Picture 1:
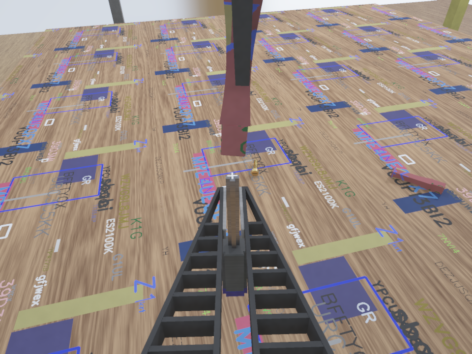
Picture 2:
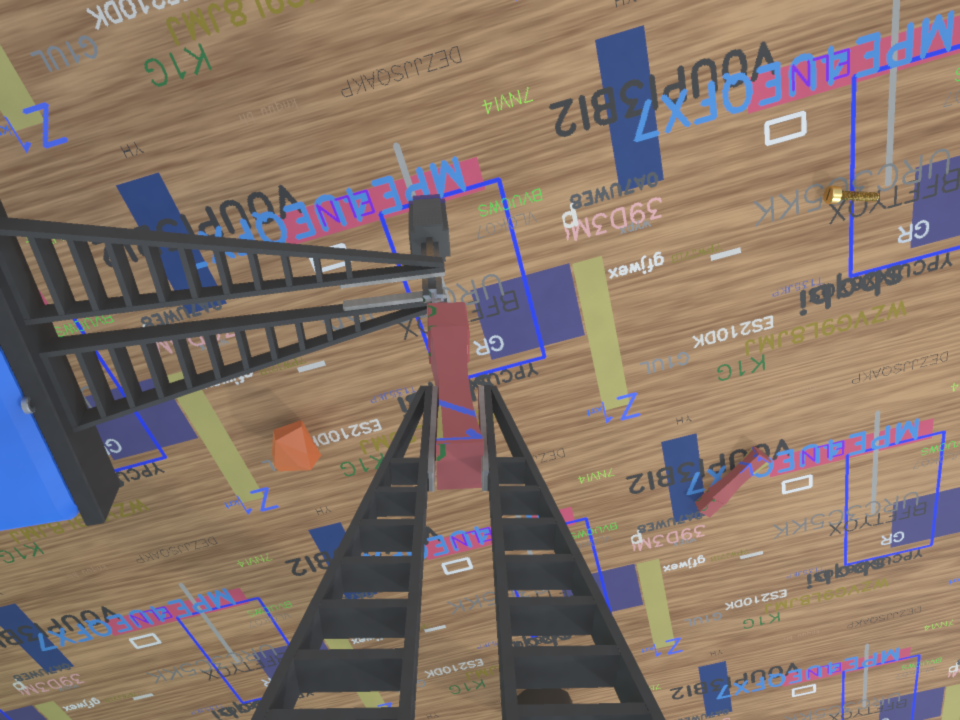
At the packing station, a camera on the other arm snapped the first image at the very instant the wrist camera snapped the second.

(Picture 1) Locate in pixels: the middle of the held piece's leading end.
(233, 149)
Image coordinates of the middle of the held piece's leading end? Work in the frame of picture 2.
(446, 318)
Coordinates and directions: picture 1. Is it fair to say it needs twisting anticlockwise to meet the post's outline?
Yes
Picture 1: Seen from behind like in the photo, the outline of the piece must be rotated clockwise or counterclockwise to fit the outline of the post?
counterclockwise
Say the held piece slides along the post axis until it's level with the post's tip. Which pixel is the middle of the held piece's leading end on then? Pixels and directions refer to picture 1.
(233, 171)
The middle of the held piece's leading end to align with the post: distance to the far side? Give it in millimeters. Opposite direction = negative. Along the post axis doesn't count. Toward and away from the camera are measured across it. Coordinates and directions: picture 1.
-3.3
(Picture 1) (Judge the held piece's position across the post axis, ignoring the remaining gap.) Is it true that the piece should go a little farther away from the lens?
No
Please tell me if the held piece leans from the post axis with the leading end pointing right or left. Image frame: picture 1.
left
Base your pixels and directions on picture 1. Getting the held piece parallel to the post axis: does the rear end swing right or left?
left
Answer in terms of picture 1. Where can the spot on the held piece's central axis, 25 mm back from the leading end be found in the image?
(237, 94)
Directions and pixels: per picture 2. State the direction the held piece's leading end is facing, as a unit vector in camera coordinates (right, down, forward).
[-0.09, -0.56, 0.82]
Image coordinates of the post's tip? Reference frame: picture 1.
(232, 175)
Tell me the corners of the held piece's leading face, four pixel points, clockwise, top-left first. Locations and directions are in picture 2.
(426, 302), (465, 301), (465, 334), (427, 335)
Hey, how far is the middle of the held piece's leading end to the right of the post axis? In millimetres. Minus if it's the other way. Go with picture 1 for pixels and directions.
0.7
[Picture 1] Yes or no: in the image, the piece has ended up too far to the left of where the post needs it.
No
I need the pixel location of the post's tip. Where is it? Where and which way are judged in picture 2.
(433, 299)
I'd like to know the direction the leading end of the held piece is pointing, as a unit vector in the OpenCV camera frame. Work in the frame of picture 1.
[-0.06, 0.80, 0.60]
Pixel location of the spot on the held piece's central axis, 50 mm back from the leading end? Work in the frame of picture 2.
(457, 440)
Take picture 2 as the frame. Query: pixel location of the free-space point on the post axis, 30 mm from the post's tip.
(436, 350)
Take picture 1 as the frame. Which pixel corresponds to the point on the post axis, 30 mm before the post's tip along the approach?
(230, 113)
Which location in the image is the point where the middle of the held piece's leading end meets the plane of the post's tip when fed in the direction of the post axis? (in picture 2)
(444, 301)
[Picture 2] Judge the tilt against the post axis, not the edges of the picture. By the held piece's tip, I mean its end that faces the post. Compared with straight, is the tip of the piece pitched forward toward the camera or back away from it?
The tip is pitched forward toward the camera.
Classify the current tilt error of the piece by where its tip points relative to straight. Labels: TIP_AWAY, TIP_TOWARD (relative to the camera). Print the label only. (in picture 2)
TIP_TOWARD
